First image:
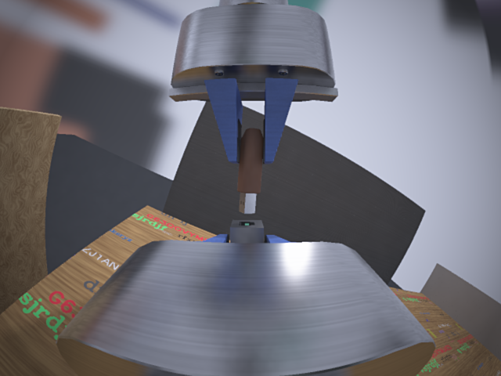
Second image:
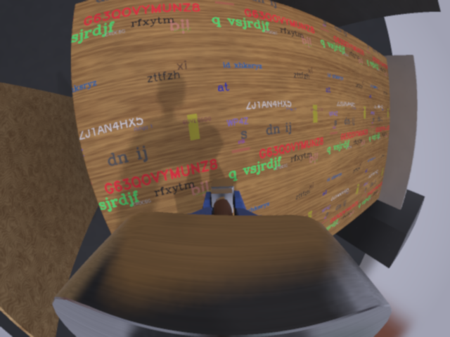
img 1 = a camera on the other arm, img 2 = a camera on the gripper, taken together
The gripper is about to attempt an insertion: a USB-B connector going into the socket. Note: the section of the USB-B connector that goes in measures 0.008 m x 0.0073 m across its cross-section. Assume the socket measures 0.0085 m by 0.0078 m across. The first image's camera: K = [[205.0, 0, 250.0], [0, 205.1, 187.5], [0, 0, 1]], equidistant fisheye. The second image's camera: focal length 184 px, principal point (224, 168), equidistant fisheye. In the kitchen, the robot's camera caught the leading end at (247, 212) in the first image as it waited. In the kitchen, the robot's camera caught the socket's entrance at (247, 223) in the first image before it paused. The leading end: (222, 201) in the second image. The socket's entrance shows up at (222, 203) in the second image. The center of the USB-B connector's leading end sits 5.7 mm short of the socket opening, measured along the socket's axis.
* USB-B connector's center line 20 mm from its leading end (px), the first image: (249, 178)
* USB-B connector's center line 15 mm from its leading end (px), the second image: (222, 208)
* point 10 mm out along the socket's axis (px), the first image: (247, 206)
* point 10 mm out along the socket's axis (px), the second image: (222, 208)

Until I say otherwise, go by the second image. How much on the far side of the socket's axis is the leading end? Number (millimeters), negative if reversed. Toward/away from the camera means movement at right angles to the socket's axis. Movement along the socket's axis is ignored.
-4.6
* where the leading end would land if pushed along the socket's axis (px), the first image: (247, 221)
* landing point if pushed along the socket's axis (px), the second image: (222, 198)

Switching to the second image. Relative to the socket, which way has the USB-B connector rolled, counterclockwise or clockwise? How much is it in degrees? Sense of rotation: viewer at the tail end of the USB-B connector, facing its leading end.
Hard to tell from this view: probably between 9° counterclockwise and 37° counterclockwise. A closer look or another angle would help.

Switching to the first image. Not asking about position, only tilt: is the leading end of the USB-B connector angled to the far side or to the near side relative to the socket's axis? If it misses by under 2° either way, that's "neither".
neither
